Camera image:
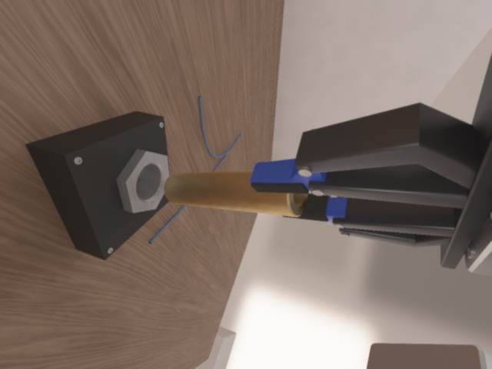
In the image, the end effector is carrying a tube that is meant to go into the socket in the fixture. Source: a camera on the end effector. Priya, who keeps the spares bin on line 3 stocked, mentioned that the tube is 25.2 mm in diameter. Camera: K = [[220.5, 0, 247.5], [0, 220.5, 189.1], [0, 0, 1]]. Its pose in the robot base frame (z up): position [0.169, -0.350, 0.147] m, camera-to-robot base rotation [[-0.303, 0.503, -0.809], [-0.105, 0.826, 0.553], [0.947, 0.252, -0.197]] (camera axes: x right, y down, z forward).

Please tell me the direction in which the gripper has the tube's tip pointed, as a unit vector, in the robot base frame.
[-0.26, 0.40, -0.88]
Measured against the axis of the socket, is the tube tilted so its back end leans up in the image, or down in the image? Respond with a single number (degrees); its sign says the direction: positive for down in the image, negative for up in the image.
-8
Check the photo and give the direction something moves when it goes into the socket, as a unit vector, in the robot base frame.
[0.00, 0.00, -1.00]
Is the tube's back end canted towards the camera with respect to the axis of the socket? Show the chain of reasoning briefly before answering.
If it were straight, the tube would be seen about 62° from end-on
It's seen about 35° from end-on
Its back end leans 62 - 35 = 27° towards the camera, so its tip points away from the camera
=> Yes
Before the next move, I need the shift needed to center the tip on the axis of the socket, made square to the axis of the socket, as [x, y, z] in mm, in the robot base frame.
[3.4, -1.0, 0.0]
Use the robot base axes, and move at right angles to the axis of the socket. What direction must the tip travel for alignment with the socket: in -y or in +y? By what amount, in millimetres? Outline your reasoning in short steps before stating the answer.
Move down in the image ≈ 1.3 mm, along [0.63, 0.77, 0.00]
Move away from the camera ≈ -3.3 mm, along [-0.77, 0.63, 0.00]
y: 1.3 × 0.77 + -3.3 × 0.63 = -1.1 mm
=> -y, 1.1 mm
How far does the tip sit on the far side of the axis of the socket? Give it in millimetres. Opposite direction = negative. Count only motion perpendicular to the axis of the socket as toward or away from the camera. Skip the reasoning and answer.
3.3
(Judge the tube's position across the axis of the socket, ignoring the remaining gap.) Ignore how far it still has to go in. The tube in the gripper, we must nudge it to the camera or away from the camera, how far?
To the camera, 3.3 mm.
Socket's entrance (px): (151, 182)
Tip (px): (178, 188)
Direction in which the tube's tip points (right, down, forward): [-0.80, -0.03, 0.61]
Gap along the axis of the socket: 22.3 mm
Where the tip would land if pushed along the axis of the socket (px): (154, 181)
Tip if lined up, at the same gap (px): (175, 189)
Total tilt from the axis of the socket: 28°
